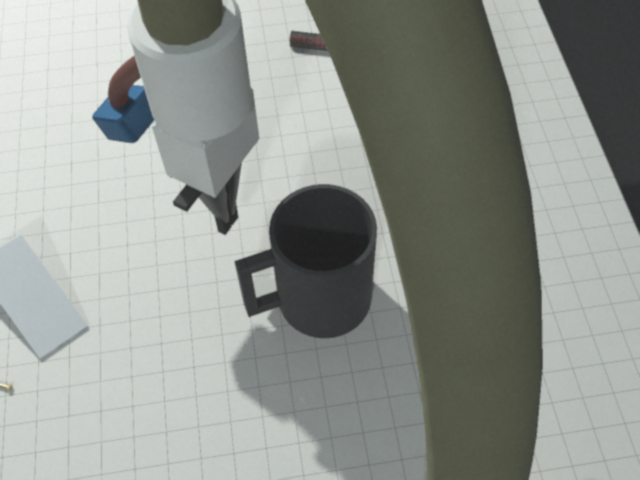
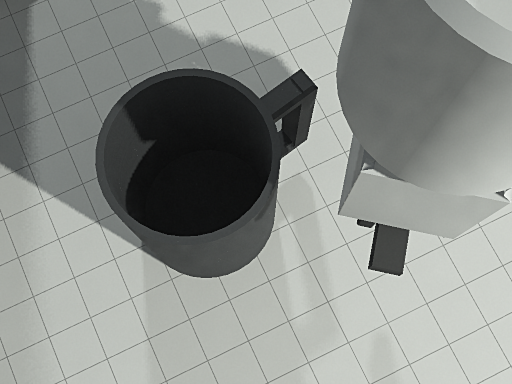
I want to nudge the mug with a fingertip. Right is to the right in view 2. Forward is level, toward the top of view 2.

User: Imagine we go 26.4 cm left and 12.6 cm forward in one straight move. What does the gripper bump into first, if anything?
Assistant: The mug
